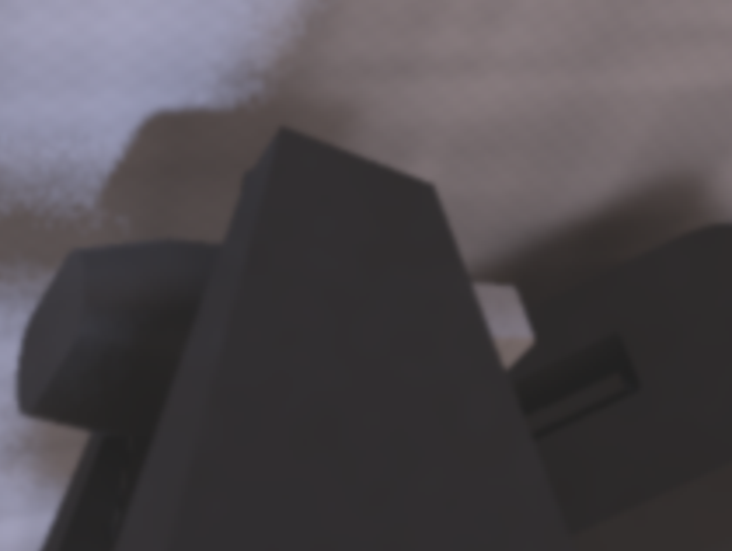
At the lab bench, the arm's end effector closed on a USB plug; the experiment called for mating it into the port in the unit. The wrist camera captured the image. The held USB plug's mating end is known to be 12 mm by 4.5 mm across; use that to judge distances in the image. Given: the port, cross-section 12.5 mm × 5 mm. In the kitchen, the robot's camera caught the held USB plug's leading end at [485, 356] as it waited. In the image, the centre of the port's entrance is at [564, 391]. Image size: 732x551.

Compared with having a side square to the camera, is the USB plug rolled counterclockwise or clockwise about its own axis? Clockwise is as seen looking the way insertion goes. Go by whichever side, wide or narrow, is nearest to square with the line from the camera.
Counterclockwise

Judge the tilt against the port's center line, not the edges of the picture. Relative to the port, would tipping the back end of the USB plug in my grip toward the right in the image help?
Yes

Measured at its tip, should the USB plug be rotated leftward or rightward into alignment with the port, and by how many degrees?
Leftward, 33°

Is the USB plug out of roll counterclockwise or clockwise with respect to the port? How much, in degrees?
1 degree counterclockwise

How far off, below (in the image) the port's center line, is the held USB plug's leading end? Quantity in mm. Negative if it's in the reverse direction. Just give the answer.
1.1

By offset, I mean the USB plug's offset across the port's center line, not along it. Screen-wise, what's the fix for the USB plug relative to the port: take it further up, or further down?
Take it further up on the screen.

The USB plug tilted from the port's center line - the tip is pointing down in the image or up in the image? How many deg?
7 degrees up
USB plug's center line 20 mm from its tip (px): [254, 343]
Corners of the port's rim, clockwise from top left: [491, 392], [618, 331], [642, 389], [510, 452]
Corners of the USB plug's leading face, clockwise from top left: [516, 285], [536, 341], [455, 426], [438, 370]
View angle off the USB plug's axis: 53 degrees
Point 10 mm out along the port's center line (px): [523, 355]
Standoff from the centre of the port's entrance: 14.2 mm
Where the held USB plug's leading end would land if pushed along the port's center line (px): [547, 408]
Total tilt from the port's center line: 34 degrees
